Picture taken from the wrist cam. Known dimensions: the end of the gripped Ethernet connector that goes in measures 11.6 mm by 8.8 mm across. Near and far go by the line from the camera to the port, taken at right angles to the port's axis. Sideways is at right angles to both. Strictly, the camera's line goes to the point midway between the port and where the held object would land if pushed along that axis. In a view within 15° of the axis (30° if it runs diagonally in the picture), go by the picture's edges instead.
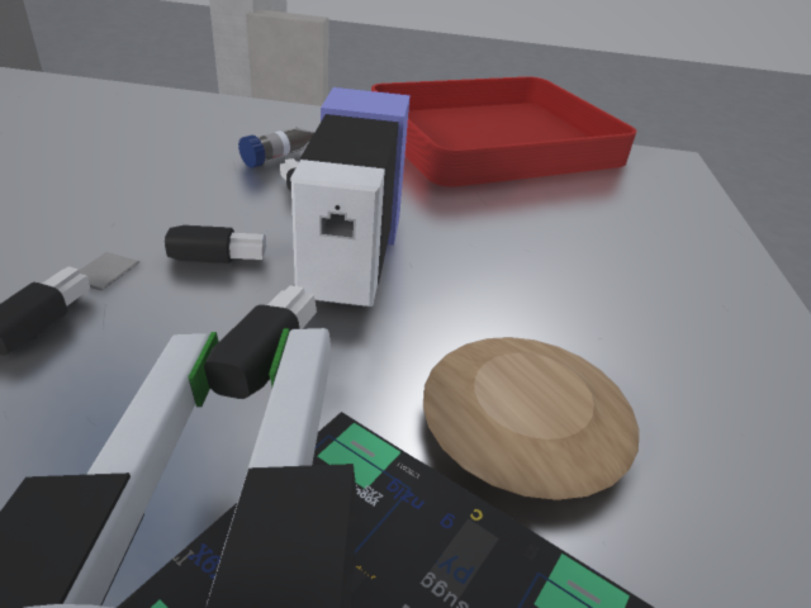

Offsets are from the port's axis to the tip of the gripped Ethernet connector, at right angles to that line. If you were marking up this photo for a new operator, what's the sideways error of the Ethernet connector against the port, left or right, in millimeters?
Left, 3 mm
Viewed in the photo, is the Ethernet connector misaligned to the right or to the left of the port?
Left
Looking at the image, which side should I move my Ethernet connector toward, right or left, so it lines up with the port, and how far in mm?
Right, 3 mm
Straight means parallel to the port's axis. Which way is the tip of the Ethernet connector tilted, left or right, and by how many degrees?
Right, 13.8 degrees
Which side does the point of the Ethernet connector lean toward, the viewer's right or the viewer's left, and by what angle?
The viewer's right, 13.8°
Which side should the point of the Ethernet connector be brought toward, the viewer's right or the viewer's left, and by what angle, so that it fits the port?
The viewer's left, 13.8°
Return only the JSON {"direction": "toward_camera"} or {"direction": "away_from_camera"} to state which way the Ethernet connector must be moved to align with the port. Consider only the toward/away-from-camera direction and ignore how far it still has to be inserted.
{"direction": "toward_camera"}
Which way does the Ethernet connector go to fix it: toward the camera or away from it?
Toward the camera, 7 mm.
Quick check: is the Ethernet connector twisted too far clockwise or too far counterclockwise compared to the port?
counterclockwise
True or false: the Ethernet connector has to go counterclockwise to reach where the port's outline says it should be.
False.
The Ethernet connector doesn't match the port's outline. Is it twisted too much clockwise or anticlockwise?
anticlockwise
